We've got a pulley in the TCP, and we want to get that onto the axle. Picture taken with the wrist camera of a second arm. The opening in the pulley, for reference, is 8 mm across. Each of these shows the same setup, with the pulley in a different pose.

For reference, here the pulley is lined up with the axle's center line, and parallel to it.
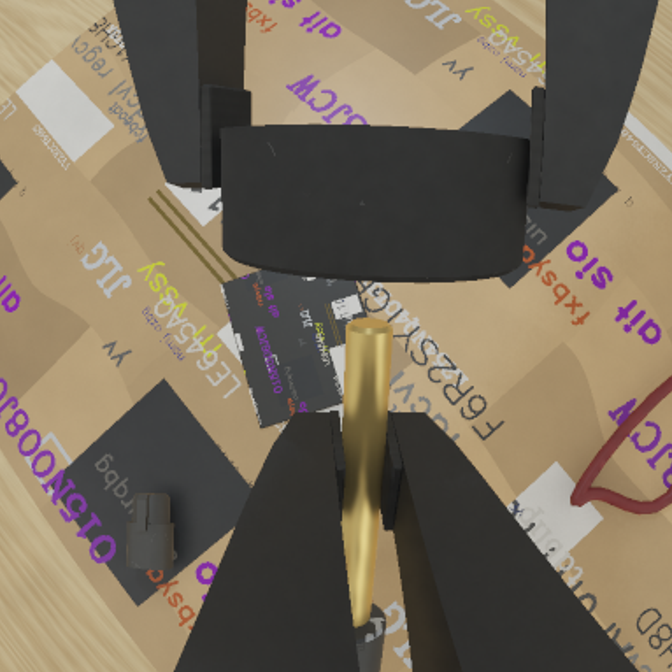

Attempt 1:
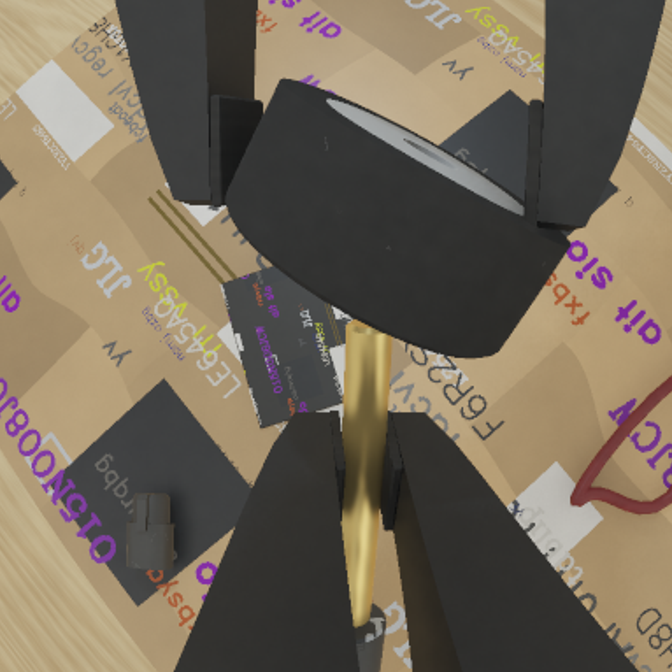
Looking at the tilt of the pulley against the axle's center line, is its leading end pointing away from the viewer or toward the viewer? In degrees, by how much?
8° away
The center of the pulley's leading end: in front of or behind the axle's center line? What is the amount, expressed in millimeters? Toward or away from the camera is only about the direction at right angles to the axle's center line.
4 mm in front
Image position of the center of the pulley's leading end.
(367, 264)
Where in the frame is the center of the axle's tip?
(369, 323)

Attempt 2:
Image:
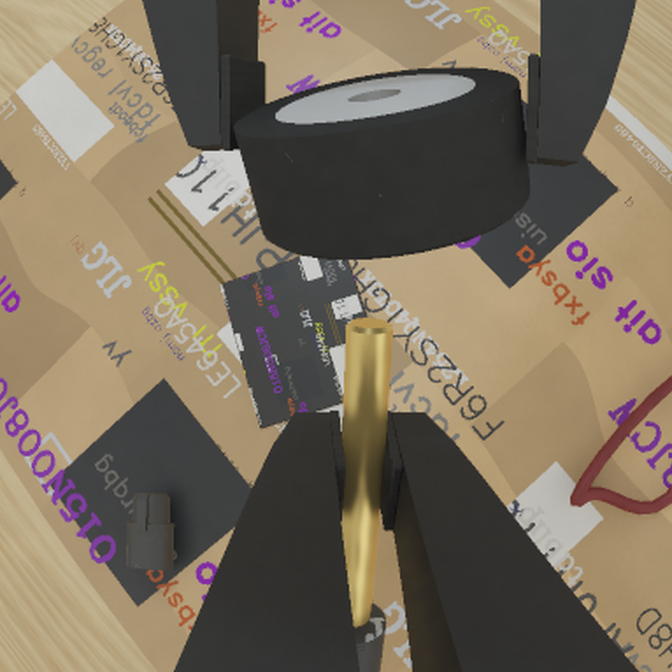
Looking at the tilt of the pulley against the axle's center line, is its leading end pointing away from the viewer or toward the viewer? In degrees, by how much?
15° away
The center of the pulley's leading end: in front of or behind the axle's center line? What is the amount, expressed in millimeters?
11 mm behind
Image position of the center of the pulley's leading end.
(394, 202)
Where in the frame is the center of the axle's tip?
(369, 323)

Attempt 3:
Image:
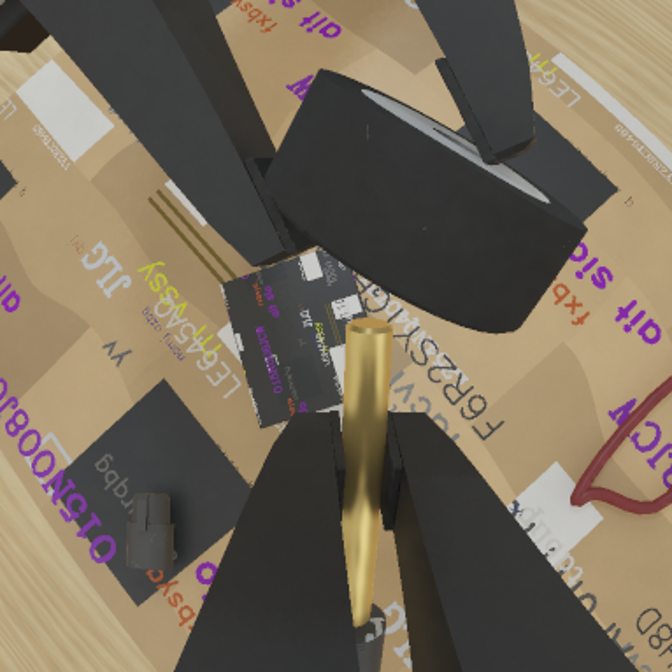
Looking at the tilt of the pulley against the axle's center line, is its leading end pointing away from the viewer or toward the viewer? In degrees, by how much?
8° away
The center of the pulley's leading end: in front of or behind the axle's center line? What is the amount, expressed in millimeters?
2 mm behind
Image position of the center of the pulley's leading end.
(396, 245)
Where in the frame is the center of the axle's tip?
(369, 323)

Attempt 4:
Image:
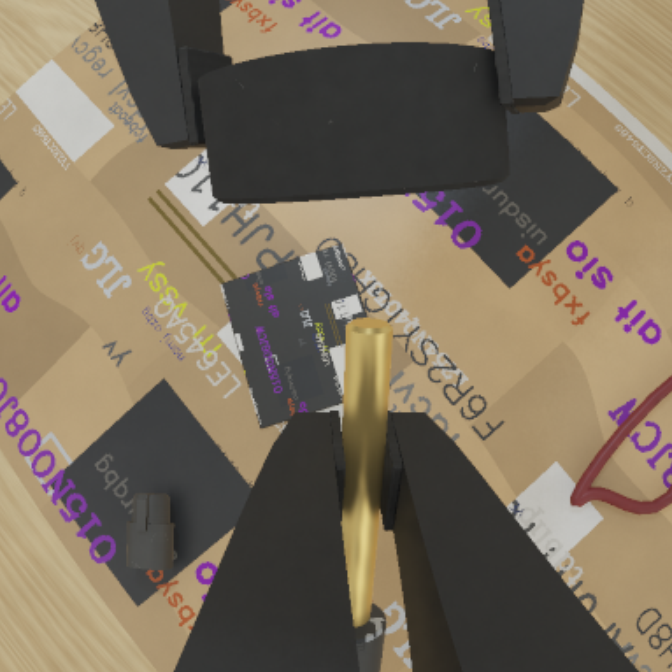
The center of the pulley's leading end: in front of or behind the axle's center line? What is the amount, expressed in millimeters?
3 mm behind
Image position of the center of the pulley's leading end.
(361, 184)
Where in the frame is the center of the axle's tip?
(369, 323)

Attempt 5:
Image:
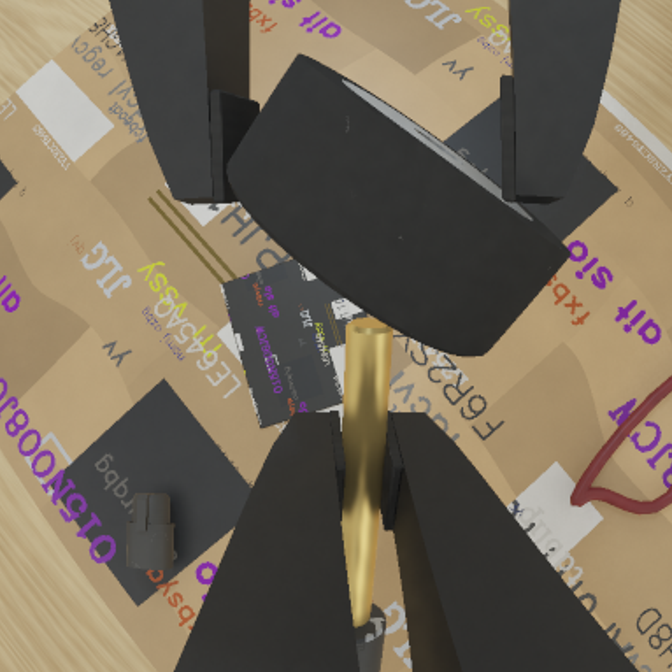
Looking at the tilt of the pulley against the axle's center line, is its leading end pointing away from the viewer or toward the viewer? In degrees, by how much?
7° away
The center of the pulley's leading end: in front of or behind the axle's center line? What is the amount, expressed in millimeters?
6 mm in front
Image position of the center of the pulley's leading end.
(362, 251)
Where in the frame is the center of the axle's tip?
(369, 323)
